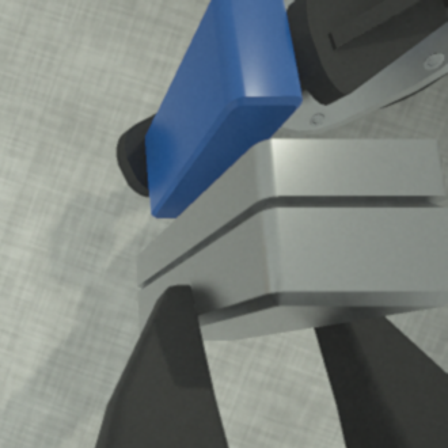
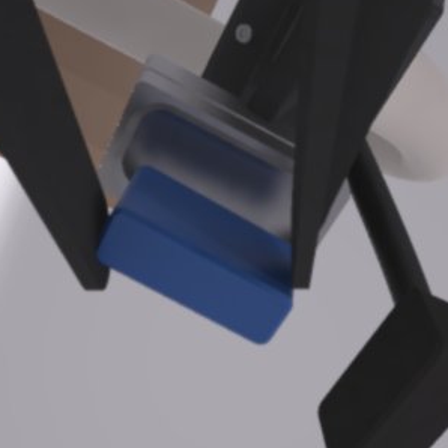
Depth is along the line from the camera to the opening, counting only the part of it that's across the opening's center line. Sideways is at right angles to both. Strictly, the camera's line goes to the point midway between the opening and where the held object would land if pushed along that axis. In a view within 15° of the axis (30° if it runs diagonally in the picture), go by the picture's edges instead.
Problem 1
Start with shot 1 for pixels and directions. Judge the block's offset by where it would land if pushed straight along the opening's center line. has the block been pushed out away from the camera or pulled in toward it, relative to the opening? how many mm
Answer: pulled in toward the camera, 3 mm

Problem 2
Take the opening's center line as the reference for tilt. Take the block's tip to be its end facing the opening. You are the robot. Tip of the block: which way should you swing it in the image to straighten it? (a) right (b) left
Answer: b

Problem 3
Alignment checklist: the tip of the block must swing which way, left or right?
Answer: left

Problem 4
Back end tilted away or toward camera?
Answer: away

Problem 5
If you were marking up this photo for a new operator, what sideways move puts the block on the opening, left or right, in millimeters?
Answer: Right, 5 mm

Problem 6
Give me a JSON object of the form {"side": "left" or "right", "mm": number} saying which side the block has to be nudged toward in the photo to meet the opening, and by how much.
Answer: {"side": "right", "mm": 5}
